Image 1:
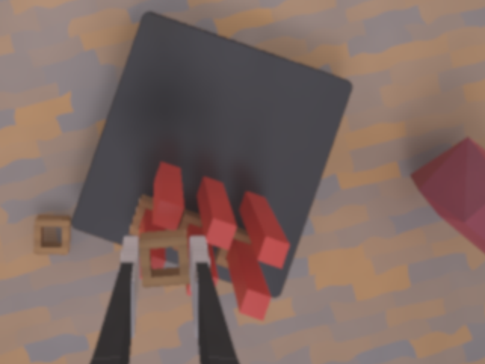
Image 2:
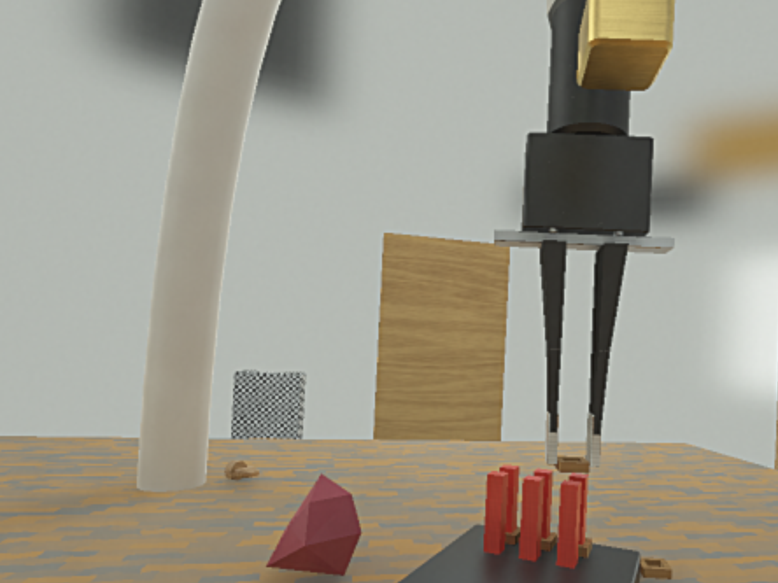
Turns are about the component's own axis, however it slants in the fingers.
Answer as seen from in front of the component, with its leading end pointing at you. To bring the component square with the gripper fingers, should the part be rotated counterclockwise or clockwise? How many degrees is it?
Counterclockwise, 4 degrees

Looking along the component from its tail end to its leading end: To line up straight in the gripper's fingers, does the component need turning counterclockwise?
No

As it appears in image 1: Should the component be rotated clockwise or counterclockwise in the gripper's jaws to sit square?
Clockwise
